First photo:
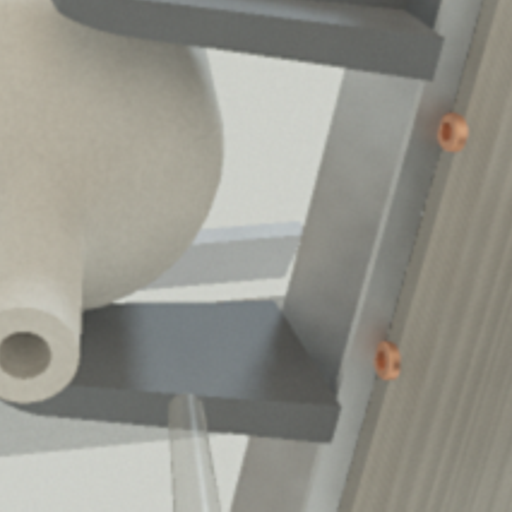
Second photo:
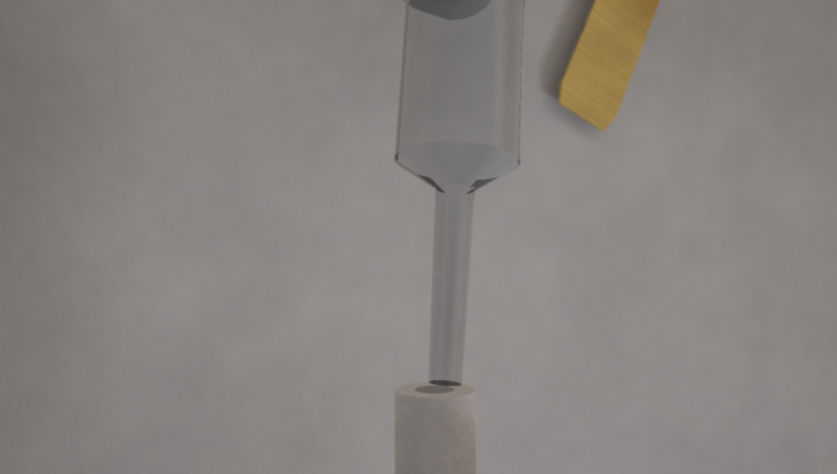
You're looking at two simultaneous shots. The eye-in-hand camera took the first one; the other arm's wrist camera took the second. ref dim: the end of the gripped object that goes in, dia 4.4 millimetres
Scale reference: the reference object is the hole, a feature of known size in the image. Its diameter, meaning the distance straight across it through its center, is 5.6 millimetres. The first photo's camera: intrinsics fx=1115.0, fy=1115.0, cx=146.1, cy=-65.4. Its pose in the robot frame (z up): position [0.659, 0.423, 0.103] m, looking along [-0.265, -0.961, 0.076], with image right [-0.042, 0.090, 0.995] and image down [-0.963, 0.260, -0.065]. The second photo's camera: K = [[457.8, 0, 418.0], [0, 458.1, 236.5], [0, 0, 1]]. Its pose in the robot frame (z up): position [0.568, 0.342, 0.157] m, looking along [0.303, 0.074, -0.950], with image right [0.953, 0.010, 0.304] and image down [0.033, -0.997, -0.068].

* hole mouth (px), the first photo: (23, 355)
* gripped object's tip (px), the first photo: (185, 409)
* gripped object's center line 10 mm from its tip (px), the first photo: (193, 477)
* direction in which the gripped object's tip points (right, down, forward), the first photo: [-0.04, -0.20, 0.98]
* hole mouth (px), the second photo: (434, 389)
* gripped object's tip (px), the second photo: (445, 383)
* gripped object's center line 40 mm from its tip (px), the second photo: (463, 29)
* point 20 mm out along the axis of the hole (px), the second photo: (432, 246)
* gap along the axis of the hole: 3.8 mm
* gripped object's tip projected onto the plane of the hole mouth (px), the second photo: (445, 421)
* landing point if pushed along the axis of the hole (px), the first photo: (183, 384)
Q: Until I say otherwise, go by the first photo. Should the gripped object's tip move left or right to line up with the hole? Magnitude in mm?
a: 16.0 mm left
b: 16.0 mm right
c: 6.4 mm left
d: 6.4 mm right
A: a
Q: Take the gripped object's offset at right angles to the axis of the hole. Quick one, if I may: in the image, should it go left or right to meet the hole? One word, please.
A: left
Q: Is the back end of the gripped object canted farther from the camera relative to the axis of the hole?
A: no
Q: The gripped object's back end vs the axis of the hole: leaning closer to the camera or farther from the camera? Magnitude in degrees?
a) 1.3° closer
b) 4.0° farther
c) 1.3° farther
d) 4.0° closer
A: d
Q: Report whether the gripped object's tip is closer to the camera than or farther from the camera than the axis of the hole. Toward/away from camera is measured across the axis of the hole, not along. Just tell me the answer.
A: farther
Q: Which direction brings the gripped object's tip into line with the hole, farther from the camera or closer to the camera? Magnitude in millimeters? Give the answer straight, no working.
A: closer, 3.4 mm
